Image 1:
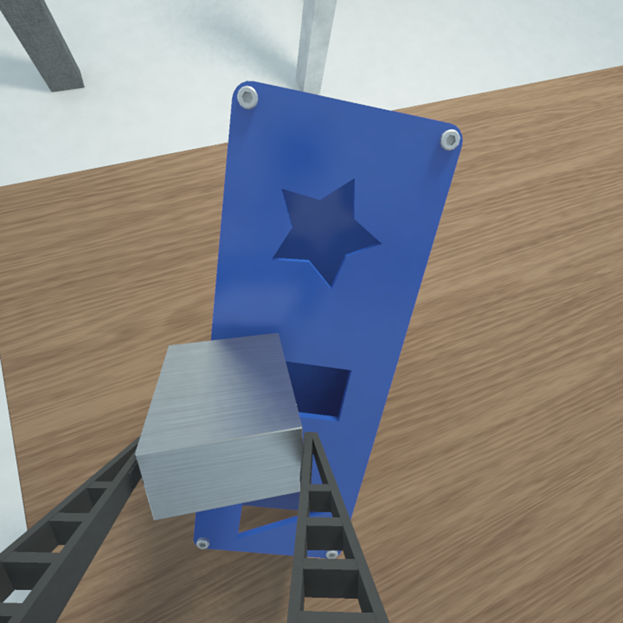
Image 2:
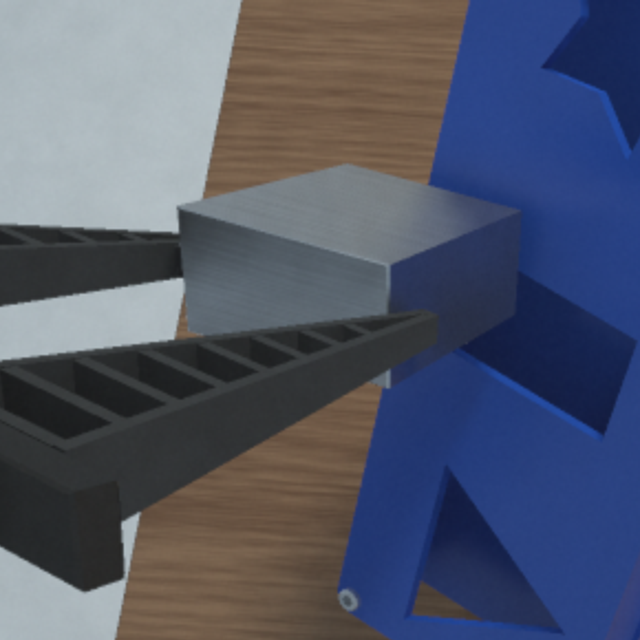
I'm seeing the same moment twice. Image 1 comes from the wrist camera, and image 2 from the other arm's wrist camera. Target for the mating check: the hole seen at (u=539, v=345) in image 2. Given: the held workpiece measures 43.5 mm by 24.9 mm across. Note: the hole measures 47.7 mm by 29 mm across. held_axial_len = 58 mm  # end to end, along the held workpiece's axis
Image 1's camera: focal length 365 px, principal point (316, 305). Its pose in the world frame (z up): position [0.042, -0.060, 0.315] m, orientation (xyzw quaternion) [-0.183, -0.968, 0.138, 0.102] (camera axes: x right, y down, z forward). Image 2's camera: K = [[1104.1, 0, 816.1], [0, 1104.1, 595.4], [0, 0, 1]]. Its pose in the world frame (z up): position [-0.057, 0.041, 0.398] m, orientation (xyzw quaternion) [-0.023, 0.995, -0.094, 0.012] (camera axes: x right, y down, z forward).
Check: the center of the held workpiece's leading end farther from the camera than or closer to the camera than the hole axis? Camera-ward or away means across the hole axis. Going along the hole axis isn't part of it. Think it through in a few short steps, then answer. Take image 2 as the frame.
Image 2: leading end at (433, 240), hole at (539, 345)
Image 1: leading end at (228, 364), hole at (294, 390)
Let g be the gap along the axis, d the offset away from image 2's camera, and s the offset downward in image 2
s ≈ -29.6 mm
In image 2 it looks 14.1 mm out along the axis: 0.59 g + 0.8 d + 0.07 s = 14.1
In image 1 it looks -28.2 mm across the axis (right is positive): -0.85 d + 0.52 s = -28.2
Solving: g = 7.0 mm, d = 15.1 mm
Final answer: farther

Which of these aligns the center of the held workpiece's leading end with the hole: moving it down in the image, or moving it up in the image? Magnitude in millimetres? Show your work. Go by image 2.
Leading end at (433, 240), hole at (539, 345)
Gap along the axis ≈ 7.1 mm
Pushed straight in, it lands at (452, 236)
Its miss has a component of 127.3 px up in the image
Scale that way ≈ 4.31 px/mm
Offset = 127.3 / 4.31 = 29.5 mm
Final answer: down, 29.5 mm

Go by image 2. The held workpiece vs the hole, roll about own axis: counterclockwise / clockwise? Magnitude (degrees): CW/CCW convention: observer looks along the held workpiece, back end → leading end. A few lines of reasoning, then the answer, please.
Across its leading end, its midline runs from (431, 291) to (434, 186)
Matched to the hole, that would run from (422, 287) to (444, 190)
So it's rolled about 12° counterclockwise
Final answer: counterclockwise, 12 deg

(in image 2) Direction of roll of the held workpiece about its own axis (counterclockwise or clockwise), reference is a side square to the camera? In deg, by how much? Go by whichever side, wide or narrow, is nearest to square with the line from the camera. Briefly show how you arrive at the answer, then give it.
Across its leading end, its midline runs from (431, 291) to (434, 186)
Square to the camera, that would run from (457, 290) to (407, 188)
So it's rolled about 32° clockwise
Final answer: clockwise, 32 deg

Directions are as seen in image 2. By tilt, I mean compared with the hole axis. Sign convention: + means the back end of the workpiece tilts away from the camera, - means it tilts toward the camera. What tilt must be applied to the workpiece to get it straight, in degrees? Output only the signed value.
+7

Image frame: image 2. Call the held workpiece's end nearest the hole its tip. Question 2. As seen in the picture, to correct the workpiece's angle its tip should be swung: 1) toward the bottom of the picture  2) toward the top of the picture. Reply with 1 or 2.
1

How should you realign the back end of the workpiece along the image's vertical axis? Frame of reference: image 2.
Tilt it up
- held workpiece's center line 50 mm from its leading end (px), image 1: (227, 453)
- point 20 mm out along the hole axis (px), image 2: (490, 362)
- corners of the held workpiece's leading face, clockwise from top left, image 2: (348, 163), (522, 210), (515, 314), (349, 268)
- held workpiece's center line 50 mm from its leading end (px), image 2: (308, 290)
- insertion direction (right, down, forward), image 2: [0.35, -0.39, 0.85]
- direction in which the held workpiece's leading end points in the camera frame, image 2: [0.20, -0.48, 0.86]
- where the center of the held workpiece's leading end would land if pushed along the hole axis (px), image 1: (231, 356)

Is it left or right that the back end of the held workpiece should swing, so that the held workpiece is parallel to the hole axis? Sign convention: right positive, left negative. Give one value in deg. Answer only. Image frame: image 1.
-10

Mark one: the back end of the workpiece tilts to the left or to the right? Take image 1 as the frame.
right
